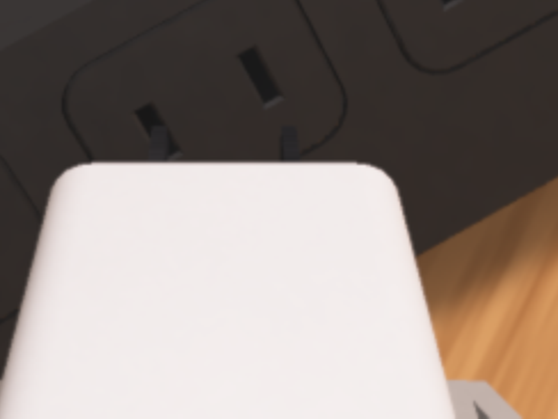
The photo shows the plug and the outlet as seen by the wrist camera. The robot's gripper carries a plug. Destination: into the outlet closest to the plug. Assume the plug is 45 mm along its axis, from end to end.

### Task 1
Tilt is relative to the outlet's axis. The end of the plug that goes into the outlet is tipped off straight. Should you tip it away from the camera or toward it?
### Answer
away
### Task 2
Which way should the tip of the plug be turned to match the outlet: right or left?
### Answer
Left
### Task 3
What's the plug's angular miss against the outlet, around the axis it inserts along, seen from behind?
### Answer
26 degrees clockwise
